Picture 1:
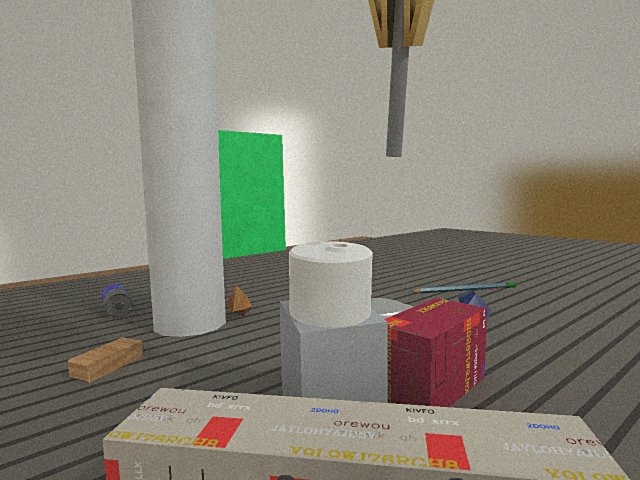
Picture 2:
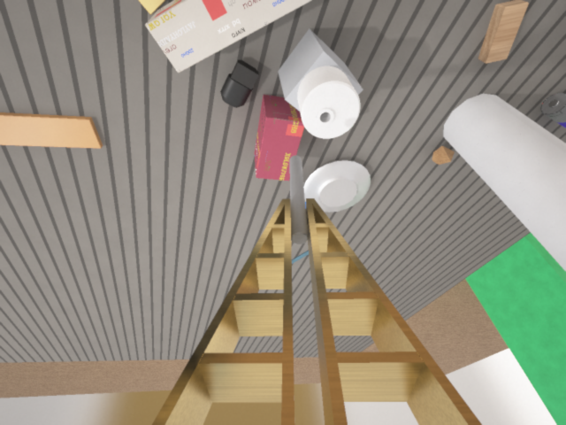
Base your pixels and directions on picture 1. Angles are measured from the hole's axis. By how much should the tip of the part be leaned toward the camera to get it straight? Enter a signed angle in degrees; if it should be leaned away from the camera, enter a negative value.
4°
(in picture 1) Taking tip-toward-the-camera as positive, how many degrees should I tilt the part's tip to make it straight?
4 degrees
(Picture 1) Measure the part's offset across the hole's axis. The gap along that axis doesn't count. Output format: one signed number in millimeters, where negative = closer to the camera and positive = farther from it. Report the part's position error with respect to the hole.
-6.3
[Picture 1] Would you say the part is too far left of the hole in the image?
No
